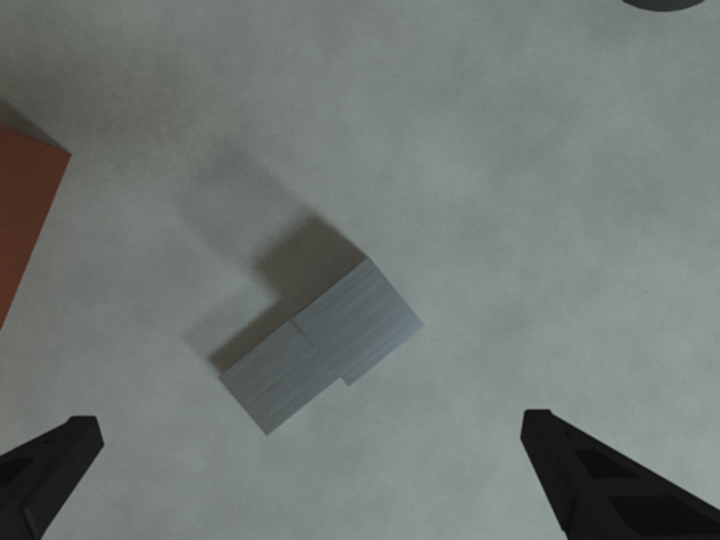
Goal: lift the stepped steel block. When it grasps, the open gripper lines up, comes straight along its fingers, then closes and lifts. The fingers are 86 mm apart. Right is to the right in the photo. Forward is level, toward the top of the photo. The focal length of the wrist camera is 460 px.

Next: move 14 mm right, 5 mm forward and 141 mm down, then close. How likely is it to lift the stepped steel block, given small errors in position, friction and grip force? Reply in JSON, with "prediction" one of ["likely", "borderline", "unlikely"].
{"prediction": "likely"}

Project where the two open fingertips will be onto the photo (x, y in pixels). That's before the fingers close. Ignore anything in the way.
(283, 312) and (450, 309)

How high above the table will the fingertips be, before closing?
14 mm
